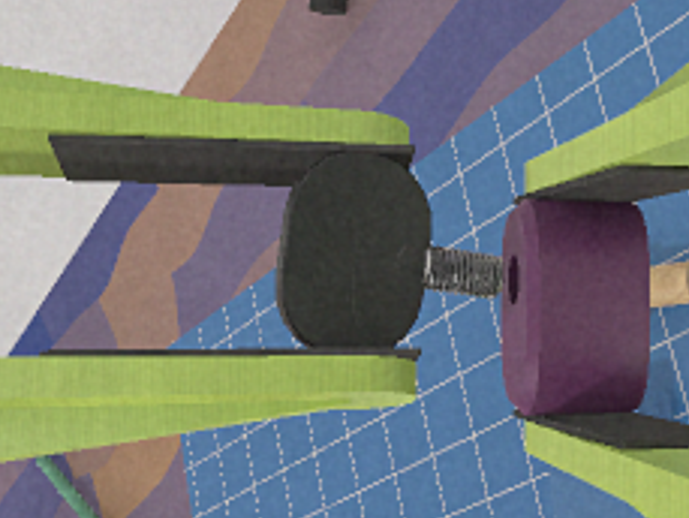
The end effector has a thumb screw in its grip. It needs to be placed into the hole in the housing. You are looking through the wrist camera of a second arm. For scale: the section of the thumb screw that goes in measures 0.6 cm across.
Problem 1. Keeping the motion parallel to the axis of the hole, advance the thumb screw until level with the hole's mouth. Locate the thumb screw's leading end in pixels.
(516, 277)

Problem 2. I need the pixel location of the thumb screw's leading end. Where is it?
(496, 277)

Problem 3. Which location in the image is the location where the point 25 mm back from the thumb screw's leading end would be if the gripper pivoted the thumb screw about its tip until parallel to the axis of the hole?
(300, 276)

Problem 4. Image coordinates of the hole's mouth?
(513, 279)

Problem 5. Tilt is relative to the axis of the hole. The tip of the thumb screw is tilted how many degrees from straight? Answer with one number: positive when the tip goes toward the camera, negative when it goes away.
-11°

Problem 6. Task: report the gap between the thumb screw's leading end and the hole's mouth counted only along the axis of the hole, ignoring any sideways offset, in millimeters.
2.7 mm

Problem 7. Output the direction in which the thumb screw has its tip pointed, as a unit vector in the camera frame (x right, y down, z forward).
[0.89, 0.13, 0.43]

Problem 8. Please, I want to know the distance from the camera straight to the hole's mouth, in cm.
16.1 cm

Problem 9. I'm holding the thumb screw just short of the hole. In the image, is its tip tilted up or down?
Down

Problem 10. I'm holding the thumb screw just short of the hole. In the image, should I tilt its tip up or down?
Up

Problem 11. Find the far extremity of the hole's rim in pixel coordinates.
(508, 279)

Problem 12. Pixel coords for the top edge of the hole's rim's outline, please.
(513, 254)
